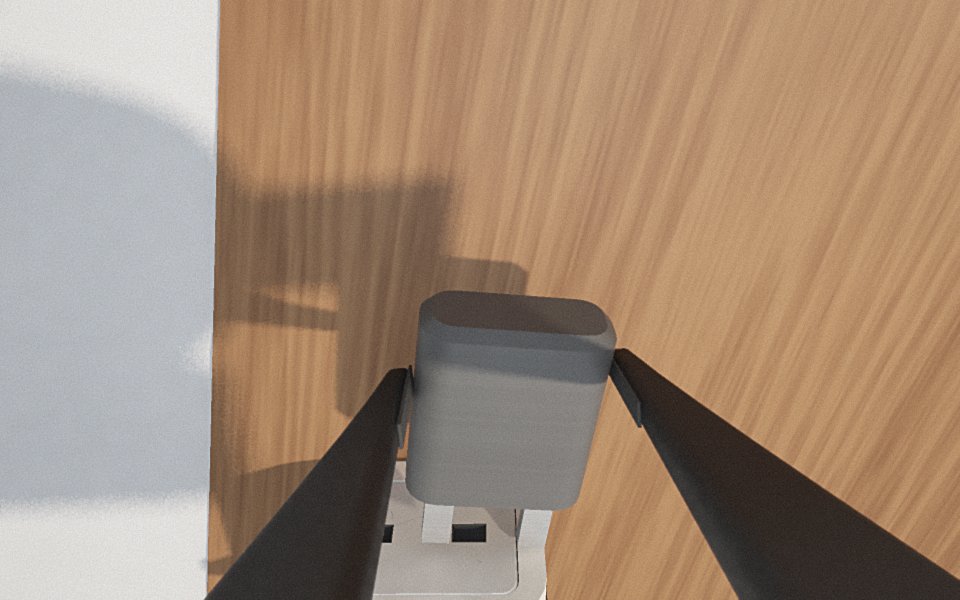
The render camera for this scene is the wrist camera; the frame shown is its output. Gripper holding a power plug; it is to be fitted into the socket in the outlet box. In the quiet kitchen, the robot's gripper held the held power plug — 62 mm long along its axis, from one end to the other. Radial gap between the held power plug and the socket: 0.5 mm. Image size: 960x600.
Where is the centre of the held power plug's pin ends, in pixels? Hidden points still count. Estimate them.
(482,539)

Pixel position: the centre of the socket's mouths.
(422,533)

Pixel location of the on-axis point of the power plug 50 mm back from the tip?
(511,363)

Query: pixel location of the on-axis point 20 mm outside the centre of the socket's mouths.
(417,469)

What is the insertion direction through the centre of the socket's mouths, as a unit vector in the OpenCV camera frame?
[0.01, 0.86, 0.51]

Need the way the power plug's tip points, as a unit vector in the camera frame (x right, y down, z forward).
[-0.11, 0.85, 0.51]

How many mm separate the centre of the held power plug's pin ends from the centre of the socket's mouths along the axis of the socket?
2 mm

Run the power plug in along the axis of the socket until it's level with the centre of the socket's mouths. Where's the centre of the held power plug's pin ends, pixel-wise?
(482,545)

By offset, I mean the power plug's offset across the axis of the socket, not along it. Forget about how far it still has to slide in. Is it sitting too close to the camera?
Yes

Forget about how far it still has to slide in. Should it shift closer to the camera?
No

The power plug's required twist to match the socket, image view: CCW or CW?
CW

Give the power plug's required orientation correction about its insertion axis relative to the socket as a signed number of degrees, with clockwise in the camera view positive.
3°

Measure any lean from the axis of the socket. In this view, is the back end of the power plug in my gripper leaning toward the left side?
No

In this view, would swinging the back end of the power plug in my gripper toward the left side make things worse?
No

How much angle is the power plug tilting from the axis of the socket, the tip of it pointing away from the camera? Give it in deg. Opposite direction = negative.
1
